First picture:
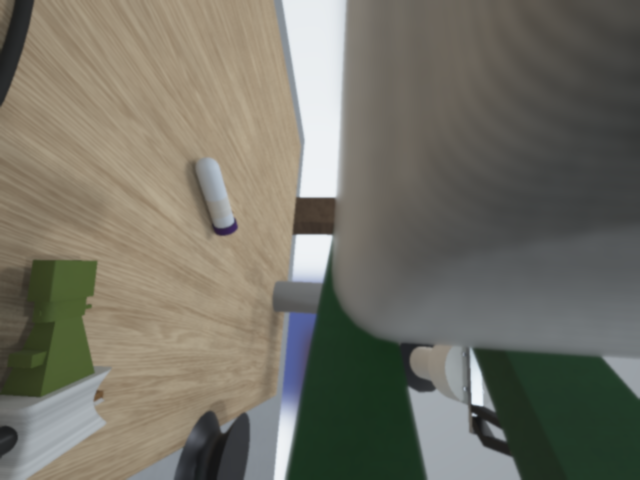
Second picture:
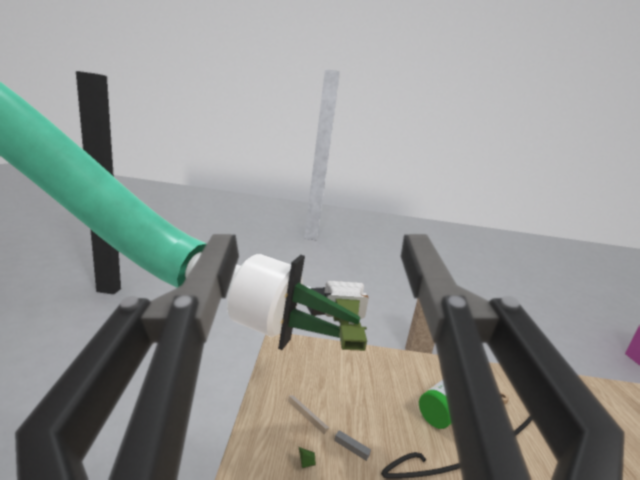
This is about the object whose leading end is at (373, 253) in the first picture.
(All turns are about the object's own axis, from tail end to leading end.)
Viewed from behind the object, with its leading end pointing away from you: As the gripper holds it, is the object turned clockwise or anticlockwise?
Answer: clockwise
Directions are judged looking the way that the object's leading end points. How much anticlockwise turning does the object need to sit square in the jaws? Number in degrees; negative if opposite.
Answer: +3.8
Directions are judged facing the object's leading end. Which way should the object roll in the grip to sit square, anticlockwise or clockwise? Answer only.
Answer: clockwise
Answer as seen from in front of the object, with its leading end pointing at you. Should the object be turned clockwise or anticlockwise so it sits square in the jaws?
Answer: clockwise
